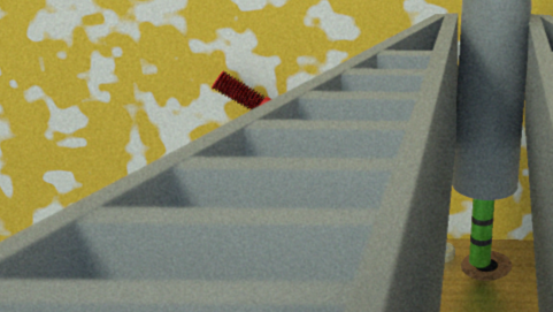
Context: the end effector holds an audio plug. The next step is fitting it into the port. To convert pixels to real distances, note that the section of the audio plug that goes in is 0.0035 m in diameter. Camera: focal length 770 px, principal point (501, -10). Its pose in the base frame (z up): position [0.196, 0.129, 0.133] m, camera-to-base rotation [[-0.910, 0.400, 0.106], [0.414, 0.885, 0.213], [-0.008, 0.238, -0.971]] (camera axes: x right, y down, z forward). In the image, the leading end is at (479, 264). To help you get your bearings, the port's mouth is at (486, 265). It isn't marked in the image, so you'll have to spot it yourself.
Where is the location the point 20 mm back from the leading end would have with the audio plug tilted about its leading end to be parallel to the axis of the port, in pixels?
(480, 149)
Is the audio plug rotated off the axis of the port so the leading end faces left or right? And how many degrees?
3° left
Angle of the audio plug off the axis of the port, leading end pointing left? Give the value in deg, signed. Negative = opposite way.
3
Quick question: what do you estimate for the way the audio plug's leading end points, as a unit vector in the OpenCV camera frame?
[-0.07, 0.97, 0.21]
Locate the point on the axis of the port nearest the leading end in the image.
(486, 256)
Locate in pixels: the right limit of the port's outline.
(498, 265)
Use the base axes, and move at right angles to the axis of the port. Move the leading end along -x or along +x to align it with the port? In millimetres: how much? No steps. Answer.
1 mm -x
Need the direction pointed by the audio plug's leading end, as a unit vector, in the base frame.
[0.47, 0.88, 0.02]
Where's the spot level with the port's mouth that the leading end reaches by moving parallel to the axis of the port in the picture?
(479, 272)
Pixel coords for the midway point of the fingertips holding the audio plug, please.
(492, 67)
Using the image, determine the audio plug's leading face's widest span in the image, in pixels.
15
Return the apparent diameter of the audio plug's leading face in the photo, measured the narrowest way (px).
8
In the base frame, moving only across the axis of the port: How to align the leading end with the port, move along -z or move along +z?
-z
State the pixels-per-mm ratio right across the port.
6.1
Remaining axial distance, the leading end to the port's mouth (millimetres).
2 mm
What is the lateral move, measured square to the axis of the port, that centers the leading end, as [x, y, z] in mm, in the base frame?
[-1.0, 0.5, -2.2]
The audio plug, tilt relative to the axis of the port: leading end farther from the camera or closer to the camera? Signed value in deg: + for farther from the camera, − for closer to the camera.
-1
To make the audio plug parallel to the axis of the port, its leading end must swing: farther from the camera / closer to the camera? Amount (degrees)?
1° farther
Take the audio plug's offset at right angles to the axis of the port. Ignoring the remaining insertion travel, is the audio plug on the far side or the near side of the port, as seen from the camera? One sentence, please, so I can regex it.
It is on the near side.
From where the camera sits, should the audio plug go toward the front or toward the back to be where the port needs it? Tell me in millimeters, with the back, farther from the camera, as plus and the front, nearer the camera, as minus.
+2 mm
